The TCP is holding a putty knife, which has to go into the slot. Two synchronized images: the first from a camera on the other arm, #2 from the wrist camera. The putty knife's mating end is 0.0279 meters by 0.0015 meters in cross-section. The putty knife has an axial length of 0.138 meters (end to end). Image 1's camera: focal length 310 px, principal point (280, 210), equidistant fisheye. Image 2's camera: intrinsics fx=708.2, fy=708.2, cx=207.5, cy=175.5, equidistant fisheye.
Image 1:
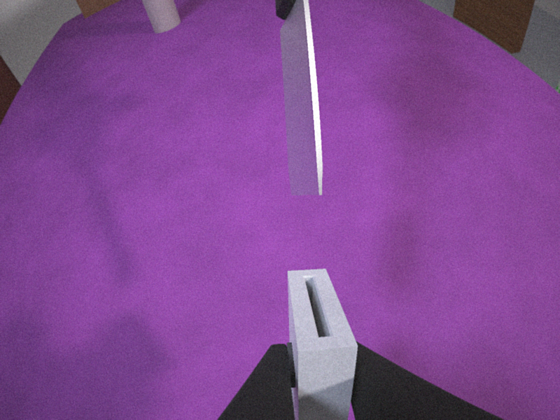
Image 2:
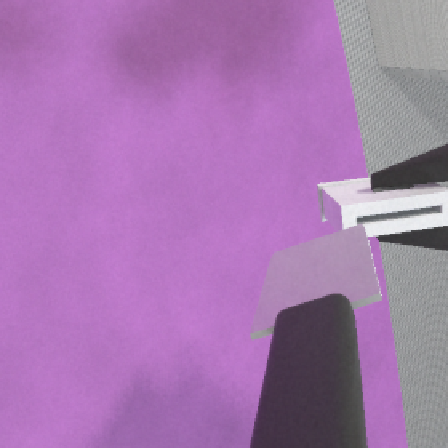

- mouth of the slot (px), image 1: (315, 301)
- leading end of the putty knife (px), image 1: (304, 195)
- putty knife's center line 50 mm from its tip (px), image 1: (294, 46)
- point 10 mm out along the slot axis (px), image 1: (315, 262)
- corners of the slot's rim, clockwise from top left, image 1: (304, 276), (312, 275), (330, 335), (318, 336)
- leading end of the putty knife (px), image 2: (318, 239)
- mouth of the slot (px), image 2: (399, 215)
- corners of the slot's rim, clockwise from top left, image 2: (355, 217), (440, 205), (441, 212), (356, 225)
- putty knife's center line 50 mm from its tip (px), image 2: (316, 294)
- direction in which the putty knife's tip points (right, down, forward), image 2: [0.16, -0.16, 0.97]
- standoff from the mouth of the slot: 20.4 mm
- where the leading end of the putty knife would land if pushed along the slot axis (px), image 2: (308, 225)
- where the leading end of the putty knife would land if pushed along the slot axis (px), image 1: (305, 256)
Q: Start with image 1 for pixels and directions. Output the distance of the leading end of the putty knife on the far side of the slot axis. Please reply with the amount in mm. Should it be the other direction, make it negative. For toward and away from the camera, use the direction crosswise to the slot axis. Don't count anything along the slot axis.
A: 29.7
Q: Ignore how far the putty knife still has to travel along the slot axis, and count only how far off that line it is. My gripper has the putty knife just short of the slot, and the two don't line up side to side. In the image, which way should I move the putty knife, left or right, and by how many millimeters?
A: Right, 2.7 mm
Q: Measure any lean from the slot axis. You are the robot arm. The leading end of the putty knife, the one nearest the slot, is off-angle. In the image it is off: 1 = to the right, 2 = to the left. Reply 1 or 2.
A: 1
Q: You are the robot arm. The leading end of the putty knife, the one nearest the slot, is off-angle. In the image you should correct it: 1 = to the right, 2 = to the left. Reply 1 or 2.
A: 2
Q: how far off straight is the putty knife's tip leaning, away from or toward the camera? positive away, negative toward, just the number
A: -9°
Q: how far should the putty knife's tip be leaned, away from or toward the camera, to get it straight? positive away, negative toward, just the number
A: +9°
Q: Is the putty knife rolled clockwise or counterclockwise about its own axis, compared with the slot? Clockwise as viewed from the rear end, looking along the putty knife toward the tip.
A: counterclockwise
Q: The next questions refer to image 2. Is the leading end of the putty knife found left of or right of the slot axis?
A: left
